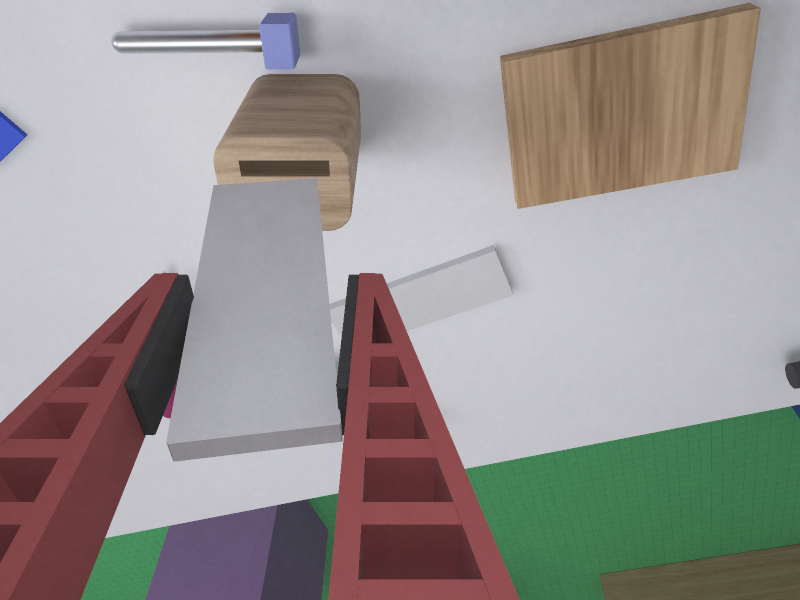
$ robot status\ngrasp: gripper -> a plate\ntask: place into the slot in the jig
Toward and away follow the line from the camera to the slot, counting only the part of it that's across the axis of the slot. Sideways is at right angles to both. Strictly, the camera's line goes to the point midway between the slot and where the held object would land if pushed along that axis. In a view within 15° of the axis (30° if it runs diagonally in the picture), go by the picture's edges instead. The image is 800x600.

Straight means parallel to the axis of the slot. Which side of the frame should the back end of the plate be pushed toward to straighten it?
Left
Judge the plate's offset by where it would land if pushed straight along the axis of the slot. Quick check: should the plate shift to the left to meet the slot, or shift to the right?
It should shift to the right.
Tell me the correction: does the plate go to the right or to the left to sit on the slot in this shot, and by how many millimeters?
To the right, 2.3 millimeters
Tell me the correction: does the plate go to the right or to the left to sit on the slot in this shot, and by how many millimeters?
To the right, 2.3 millimeters
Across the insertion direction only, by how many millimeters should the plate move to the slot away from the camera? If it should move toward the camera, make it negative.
+4.7 mm
